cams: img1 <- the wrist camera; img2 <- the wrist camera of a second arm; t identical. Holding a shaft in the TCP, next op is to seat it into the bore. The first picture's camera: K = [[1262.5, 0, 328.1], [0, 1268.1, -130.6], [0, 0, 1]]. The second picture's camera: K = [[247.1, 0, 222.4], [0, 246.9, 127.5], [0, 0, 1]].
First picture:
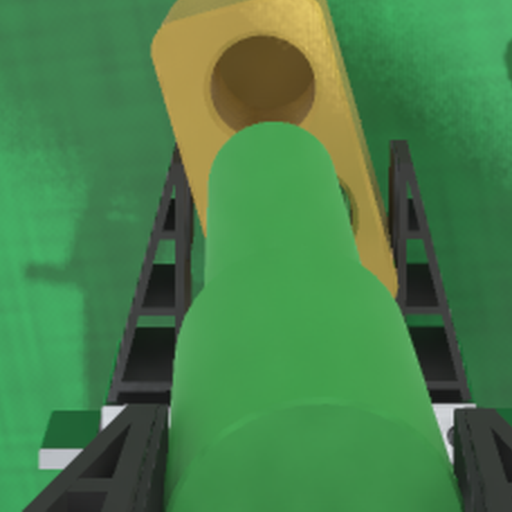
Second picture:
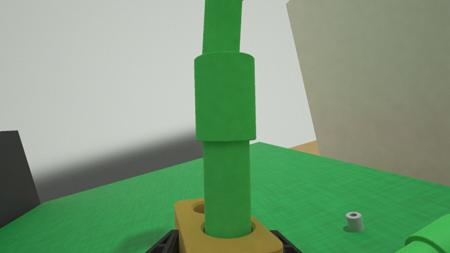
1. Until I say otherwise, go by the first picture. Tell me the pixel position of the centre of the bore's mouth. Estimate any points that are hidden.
(262, 89)

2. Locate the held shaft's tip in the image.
(272, 181)

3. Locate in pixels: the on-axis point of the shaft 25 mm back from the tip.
(277, 228)

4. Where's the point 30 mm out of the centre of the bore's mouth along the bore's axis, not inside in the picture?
(256, 125)

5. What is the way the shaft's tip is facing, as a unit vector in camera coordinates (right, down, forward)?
[-0.08, -0.08, 0.99]

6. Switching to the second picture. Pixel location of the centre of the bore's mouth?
(213, 206)

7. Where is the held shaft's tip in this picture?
(218, 105)

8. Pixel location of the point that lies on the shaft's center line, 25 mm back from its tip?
(220, 67)

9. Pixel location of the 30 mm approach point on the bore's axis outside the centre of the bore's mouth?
(211, 160)

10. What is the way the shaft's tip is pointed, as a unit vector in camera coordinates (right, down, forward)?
[-0.05, 1.00, 0.00]

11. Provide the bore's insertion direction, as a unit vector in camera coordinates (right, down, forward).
[0.02, 1.00, 0.01]

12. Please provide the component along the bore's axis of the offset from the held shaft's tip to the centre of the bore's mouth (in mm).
66.2 mm

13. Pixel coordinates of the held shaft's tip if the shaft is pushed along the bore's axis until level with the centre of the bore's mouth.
(220, 206)

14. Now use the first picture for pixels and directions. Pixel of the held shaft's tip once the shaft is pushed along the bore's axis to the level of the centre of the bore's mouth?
(282, 89)

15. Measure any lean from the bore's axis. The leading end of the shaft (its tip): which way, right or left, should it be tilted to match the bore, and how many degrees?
Right, 4°

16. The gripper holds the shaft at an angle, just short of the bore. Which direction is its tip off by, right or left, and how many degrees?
Left, 4 degrees

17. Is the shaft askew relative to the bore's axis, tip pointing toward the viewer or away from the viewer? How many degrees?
away, 1 degree

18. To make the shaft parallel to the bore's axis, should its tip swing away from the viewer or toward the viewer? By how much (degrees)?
toward, 1 degree
